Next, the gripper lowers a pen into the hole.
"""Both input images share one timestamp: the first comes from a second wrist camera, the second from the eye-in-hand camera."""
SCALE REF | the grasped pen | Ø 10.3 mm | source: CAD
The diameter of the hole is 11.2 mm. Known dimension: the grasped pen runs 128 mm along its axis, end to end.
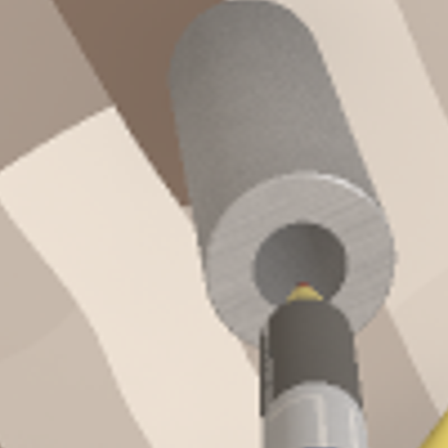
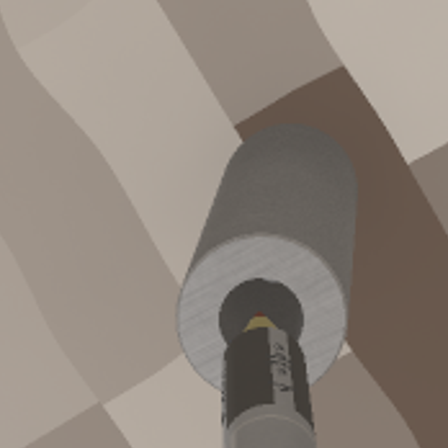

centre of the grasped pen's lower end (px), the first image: (302, 285)
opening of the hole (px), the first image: (300, 267)
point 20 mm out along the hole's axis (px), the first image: (321, 340)
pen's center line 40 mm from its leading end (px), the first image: (312, 424)
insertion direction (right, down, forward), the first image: [-0.04, -0.58, 0.81]
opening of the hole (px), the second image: (261, 320)
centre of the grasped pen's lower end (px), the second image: (259, 315)
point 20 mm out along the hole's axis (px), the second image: (250, 369)
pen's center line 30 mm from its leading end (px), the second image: (266, 405)
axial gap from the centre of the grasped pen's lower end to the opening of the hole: 2.1 mm
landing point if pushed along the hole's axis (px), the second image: (260, 310)
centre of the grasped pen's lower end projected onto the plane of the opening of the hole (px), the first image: (300, 278)
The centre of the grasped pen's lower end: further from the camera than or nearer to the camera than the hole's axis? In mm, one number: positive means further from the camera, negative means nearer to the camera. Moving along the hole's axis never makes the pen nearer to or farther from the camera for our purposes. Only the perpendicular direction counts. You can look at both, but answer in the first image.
1.3
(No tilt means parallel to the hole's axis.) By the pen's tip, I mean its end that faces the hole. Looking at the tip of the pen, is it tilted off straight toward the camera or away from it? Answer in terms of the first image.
Away
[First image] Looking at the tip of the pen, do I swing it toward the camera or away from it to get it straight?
Toward
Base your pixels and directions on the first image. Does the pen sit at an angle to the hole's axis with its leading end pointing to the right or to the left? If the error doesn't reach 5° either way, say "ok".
ok
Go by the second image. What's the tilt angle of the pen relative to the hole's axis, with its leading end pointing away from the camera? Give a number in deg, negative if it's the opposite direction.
-2
